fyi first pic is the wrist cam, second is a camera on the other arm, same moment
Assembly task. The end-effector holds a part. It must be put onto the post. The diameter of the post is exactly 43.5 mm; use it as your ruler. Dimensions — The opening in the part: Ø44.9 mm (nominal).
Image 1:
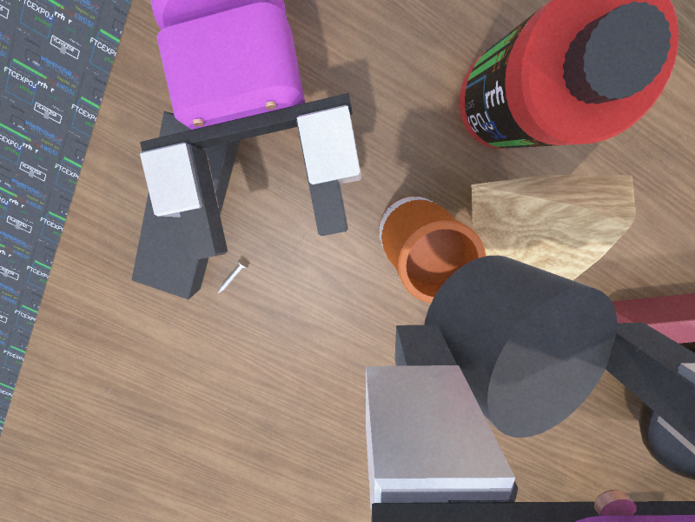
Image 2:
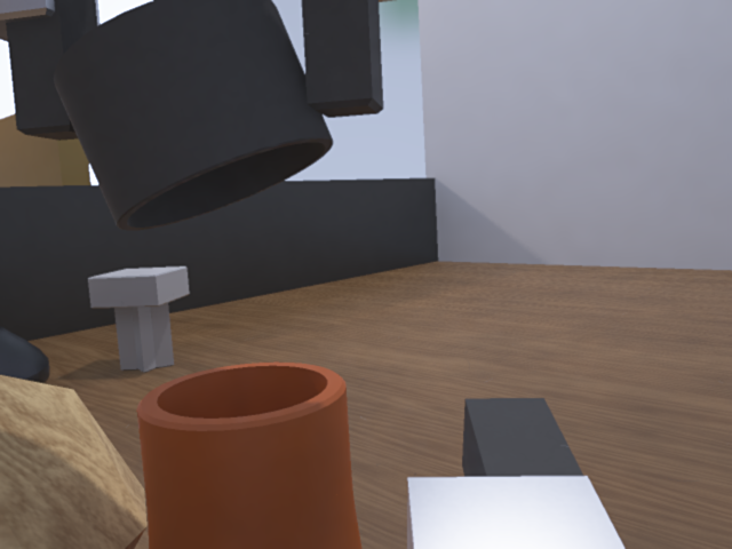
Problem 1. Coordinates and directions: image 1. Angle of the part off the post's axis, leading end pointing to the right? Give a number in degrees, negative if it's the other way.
-20.3
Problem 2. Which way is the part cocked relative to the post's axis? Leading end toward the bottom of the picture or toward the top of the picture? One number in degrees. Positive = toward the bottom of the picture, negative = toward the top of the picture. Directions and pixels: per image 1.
-0.2
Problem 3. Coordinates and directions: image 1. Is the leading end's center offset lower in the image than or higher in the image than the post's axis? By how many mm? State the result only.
lower, 6.5 mm
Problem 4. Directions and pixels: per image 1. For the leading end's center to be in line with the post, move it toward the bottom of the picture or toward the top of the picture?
up
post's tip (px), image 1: (442, 264)
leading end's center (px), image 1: (479, 318)
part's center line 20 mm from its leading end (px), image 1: (524, 346)
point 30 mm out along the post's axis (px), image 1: (463, 288)
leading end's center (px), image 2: (230, 186)
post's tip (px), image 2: (244, 388)
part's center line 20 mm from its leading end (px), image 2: (192, 100)
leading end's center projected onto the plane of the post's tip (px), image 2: (245, 379)
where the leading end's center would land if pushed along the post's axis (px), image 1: (445, 276)
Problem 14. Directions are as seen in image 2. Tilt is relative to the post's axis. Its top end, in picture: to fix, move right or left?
right
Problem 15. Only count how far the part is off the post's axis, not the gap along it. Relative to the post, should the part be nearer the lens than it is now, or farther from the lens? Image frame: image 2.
Nearer
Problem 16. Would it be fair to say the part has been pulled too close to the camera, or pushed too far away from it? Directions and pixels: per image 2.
pushed
